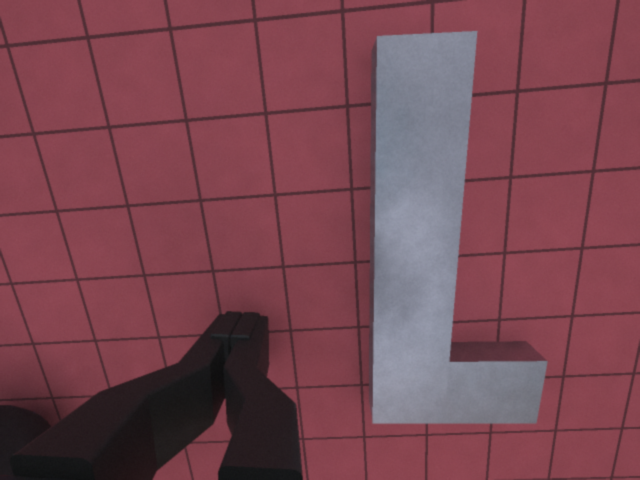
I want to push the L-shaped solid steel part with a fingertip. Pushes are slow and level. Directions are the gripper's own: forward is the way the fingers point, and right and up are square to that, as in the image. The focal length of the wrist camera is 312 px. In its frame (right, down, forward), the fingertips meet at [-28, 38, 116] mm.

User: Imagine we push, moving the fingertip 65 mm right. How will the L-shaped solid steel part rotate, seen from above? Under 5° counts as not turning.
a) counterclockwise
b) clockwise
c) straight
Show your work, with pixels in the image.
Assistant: The push goes from [244, 340] to [419, 348].
In the image, it goes mostly right.
The center of mass is at [428, 283].
The push's line passes below the center of mass.
Pushing right, below the center of mass, turns it counterclockwise.
Answer: a
